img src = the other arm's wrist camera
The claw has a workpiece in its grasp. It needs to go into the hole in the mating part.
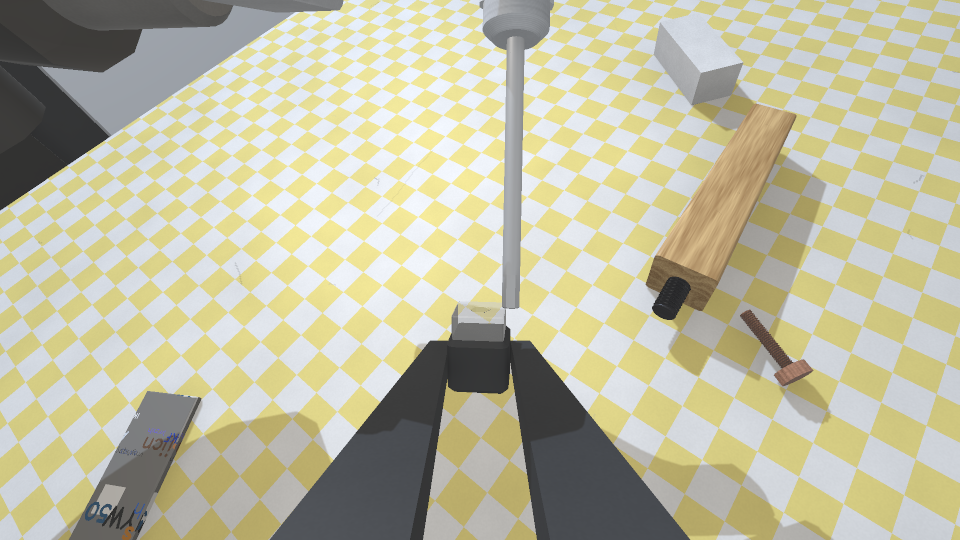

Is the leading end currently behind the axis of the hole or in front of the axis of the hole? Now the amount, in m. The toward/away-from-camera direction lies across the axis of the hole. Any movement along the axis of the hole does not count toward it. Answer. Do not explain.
0.001 m in front
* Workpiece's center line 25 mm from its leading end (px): x=512, y=224
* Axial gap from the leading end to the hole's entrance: 0.001 m
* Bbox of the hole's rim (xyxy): [470, 305, 489, 311]
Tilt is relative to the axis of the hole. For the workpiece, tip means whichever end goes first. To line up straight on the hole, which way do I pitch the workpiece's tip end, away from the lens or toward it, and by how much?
Away from the lens, 13°
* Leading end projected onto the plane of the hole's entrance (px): x=510, y=309
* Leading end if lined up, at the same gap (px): x=479, y=307
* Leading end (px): x=510, y=308
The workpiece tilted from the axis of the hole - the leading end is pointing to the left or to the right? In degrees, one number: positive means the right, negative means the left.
-1
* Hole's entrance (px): x=479, y=308
